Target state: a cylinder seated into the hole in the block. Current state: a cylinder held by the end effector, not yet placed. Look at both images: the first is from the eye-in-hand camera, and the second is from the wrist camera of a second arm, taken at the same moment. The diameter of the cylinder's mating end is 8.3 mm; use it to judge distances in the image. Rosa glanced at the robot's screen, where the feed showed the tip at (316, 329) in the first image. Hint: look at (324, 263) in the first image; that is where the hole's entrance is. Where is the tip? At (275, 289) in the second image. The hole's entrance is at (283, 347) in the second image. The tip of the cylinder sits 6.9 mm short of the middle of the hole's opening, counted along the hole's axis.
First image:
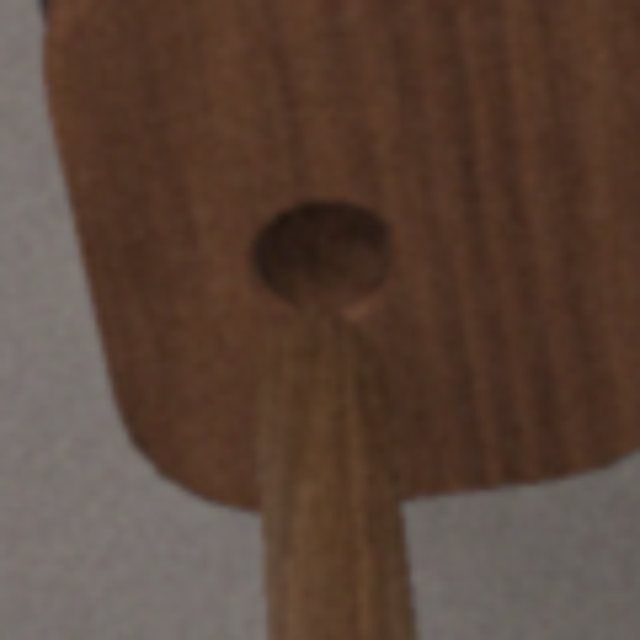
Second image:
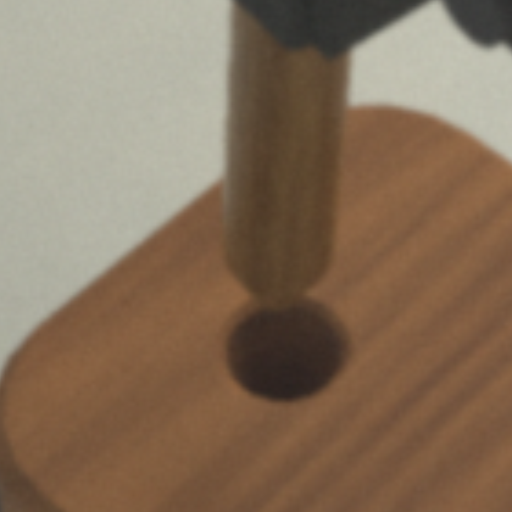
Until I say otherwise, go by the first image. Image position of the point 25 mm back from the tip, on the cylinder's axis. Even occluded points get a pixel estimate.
(338, 585)

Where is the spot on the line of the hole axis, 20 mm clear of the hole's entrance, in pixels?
(335, 460)

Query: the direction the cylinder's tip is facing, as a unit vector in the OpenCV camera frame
[-0.05, -0.44, 0.90]

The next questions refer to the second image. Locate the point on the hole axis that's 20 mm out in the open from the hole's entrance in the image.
(281, 185)

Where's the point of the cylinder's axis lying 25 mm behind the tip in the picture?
(290, 63)

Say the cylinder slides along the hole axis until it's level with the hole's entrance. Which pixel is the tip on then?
(276, 342)

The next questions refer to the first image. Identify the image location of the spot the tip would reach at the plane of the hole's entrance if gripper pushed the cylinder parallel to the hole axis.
(313, 265)

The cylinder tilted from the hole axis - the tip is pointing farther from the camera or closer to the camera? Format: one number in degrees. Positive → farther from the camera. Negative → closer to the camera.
3

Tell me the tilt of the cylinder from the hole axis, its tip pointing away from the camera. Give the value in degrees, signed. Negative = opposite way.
3

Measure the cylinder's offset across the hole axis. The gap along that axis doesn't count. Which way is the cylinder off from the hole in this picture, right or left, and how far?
Left, 0.7 mm

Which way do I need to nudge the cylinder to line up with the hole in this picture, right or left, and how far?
Right, 0.7 mm

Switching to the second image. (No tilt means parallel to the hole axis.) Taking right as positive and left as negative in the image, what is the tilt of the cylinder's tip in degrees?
-3°

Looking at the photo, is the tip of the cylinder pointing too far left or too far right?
It's pointing too far left.
